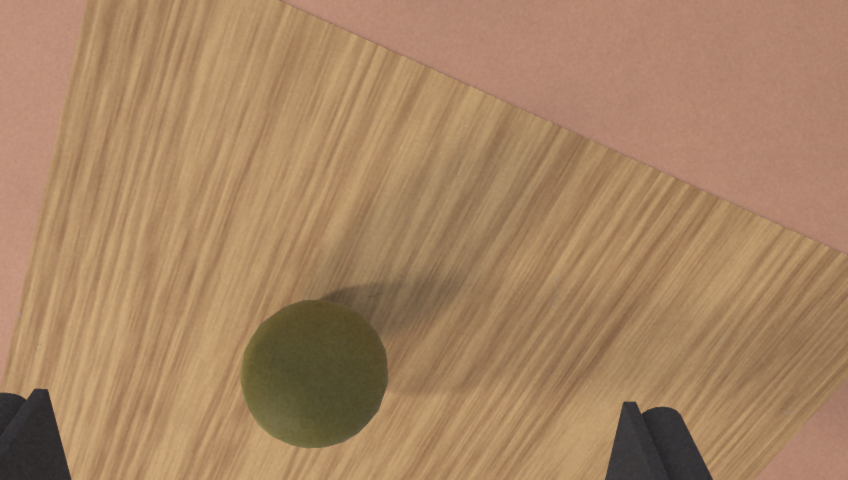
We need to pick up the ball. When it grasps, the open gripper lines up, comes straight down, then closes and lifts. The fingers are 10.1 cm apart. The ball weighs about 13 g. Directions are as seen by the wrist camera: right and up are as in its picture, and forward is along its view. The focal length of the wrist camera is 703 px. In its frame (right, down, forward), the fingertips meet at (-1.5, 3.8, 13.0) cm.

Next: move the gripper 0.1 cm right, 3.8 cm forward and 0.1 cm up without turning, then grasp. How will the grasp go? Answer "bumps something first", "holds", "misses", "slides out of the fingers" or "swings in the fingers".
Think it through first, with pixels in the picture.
Open fingertips: (149, 389) and (573, 398)
Their height above the table: 1.9 cm
Way in: clear.
The fingers overlap it by 1.6 cm from their tips.
Width at the pads: 3.3 cm
Once gripped, the pads press on it about 10° from head-on.
Weight: about 13 g
Center of mass: (315, 372), 0.5 cm horizontally from the middle of where it's gripped
The pads can hold that.
Answer: holds

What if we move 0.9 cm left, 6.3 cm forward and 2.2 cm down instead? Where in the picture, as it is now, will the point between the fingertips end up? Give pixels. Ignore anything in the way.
(336, 456)

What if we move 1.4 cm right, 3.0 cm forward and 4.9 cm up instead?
(419, 189)

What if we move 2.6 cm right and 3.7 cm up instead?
(479, 245)
